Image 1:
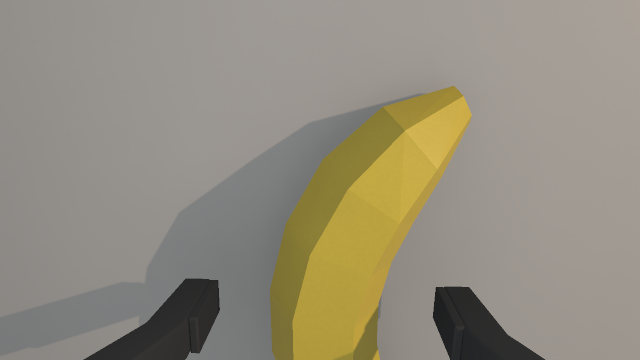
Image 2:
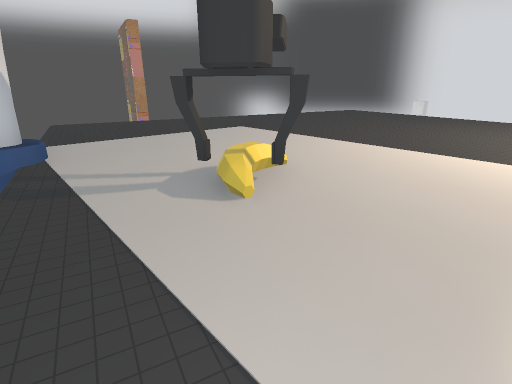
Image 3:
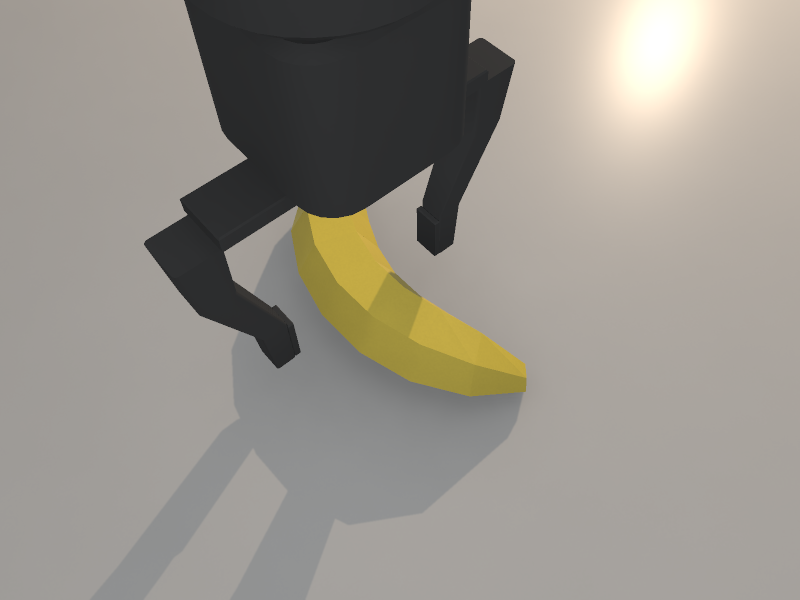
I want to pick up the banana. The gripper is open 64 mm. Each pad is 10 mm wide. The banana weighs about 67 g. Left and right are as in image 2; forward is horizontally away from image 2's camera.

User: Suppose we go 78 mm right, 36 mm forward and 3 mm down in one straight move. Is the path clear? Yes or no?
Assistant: No
